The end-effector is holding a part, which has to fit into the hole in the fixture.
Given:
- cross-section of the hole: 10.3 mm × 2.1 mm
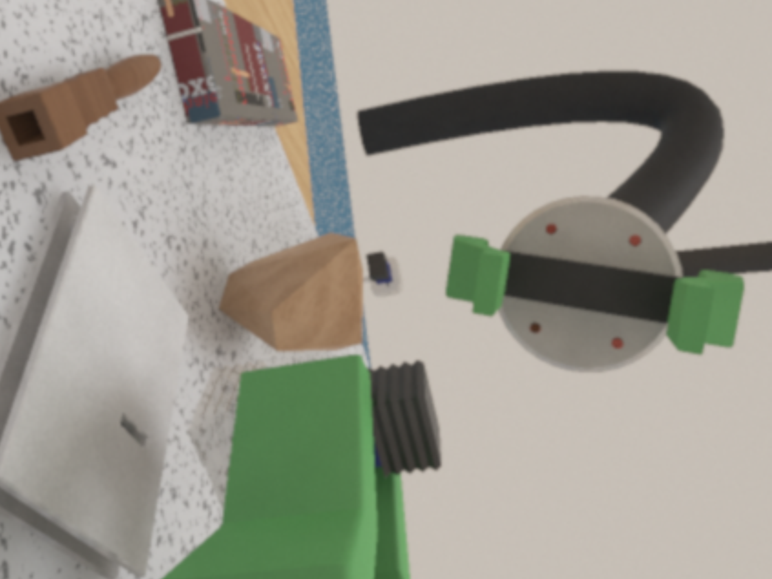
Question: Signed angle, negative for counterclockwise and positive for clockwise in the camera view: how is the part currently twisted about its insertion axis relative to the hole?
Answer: 24°
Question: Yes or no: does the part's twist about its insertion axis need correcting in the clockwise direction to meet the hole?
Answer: No
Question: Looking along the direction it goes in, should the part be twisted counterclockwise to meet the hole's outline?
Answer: Yes.
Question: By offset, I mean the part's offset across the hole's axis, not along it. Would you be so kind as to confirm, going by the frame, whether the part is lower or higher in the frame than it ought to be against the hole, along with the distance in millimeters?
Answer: Lower, 4.4 mm
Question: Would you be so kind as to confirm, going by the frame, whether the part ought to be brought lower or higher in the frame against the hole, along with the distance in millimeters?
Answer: Higher, 4.4 mm
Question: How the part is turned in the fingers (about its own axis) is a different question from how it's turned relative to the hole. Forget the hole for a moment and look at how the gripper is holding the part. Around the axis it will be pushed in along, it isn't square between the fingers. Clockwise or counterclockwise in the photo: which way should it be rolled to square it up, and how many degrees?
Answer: counterclockwise, 24 degrees
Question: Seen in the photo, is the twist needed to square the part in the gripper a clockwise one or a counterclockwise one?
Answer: It's a counterclockwise twist.
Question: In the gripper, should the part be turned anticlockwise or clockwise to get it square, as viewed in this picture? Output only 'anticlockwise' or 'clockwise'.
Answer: anticlockwise
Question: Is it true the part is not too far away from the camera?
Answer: No
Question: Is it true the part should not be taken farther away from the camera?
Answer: Yes
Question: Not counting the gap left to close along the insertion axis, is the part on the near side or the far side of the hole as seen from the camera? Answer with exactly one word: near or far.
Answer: far
